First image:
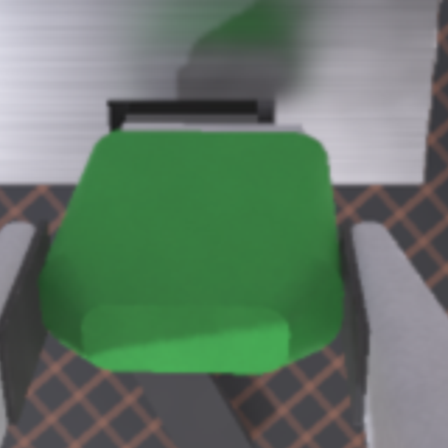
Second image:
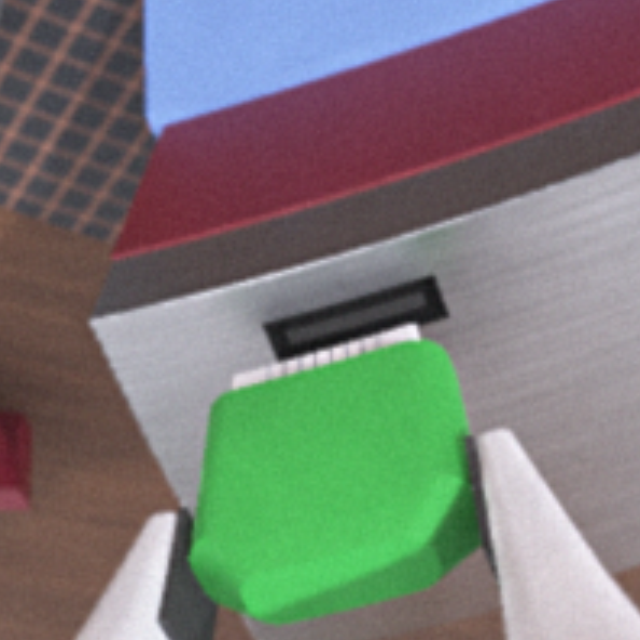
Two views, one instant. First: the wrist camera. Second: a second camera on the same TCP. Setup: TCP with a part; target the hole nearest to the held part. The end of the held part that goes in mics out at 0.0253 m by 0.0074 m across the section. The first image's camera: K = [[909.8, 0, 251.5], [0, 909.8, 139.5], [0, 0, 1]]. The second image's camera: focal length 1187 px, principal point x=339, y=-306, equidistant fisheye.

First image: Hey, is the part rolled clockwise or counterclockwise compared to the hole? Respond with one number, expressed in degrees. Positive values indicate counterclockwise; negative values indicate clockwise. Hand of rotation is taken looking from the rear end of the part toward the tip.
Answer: 0
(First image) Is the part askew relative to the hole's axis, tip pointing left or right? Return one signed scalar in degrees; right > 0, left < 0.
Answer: +1
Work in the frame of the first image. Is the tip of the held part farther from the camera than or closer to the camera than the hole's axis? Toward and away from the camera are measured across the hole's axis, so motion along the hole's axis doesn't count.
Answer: Closer
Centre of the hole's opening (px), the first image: x=191, y=123
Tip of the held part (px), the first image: x=213, y=147
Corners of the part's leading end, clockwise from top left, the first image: x=124, y=122, x=302, y=124, x=301, y=171, x=127, y=169
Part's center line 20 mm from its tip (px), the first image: x=203, y=218
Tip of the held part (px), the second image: x=332, y=371
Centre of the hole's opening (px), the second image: x=355, y=321
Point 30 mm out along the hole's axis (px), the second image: x=359, y=442
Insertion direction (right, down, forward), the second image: [0.00, 0.00, 1.00]
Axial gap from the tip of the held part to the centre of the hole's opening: 10.3 mm
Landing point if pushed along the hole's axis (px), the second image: x=332, y=334
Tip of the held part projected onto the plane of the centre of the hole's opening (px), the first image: x=216, y=117
